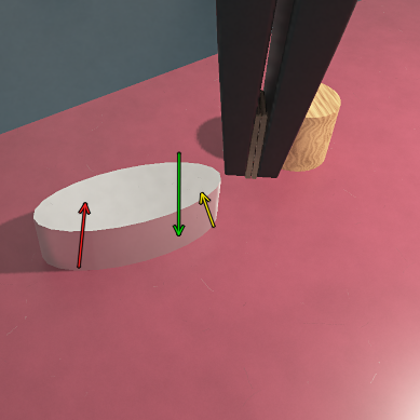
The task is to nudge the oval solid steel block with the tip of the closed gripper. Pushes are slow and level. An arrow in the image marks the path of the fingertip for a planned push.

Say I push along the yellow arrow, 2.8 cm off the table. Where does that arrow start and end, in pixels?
From [213, 226] to [201, 193]

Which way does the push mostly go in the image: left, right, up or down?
up

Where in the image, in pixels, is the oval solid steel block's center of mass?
[132, 214]

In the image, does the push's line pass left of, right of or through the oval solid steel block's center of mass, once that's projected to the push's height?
Right of it

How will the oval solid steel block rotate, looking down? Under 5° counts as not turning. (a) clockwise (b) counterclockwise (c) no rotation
b
